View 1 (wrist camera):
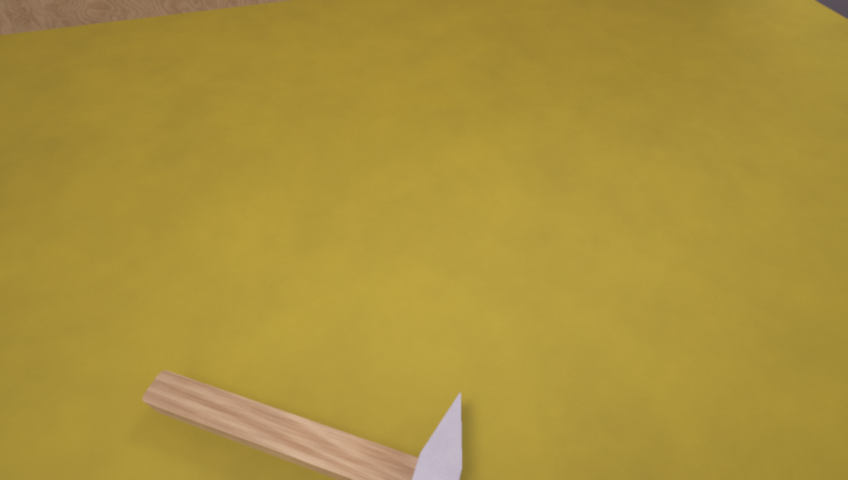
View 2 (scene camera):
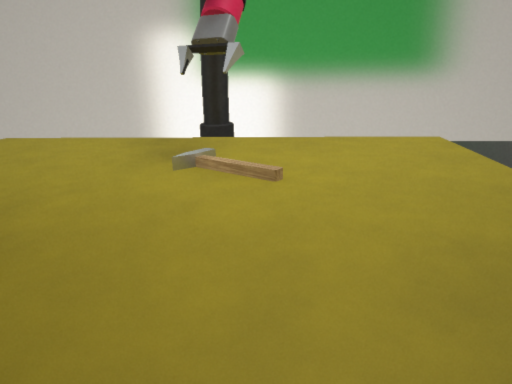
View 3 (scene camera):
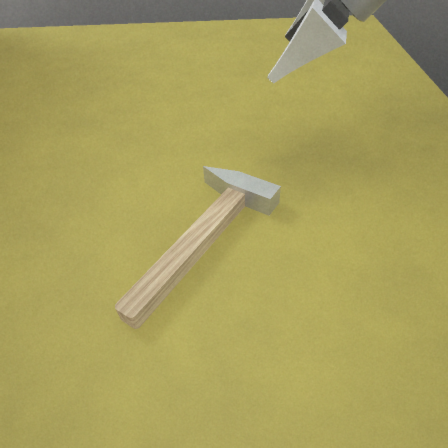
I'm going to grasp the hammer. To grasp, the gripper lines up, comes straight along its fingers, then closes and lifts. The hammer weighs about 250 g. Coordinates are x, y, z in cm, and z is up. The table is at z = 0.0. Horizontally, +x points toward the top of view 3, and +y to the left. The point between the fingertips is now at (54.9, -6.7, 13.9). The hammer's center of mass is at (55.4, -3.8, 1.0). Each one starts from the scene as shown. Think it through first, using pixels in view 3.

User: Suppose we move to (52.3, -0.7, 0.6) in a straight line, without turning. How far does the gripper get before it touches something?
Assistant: Path of the gripper's tip: (279, 56) to (206, 222)
Height above the table: 13.9 cm to 0.6 cm
After 13.0 cm, a finger hits the hammer at (226, 182).
Answer: About 13.0 cm

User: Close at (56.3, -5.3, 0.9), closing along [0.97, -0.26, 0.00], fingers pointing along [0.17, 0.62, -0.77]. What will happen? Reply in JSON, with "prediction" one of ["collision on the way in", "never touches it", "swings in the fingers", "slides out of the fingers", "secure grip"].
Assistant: Open fingertips: (246, 213) and (261, 169)
Their height above the table: 0.9 cm
Way in: clear.
The fingers overlap it by 1.8 cm from their tips.
Width at the pads: 2.3 cm
Once gripped, the pads press on it head-on.
Weight: about 250 g
Center of mass: (239, 195)
The pads can hold that.
Answer: {"prediction": "secure grip"}

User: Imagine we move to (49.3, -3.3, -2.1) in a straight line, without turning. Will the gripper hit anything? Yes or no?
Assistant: Path of the gripper's tip: (279, 56) to (236, 266)
Height above the table: 13.9 cm to -2.1 cm
After 12.7 cm, a finger hits the hammer at (256, 194).
Answer: Yes

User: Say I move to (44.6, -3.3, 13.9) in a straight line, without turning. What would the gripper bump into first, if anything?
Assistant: Path of the gripper's tip: (279, 56) to (234, 140)
Height above the table: 13.9 cm to 13.9 cm
Nothing is in the way.
Answer: Nothing

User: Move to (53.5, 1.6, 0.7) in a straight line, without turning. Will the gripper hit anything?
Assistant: Path of the gripper's tip: (279, 56) to (182, 213)
Height above the table: 13.9 cm to 0.7 cm
After 15.0 cm, a finger hits the hammer at (176, 240).
Answer: Yes.
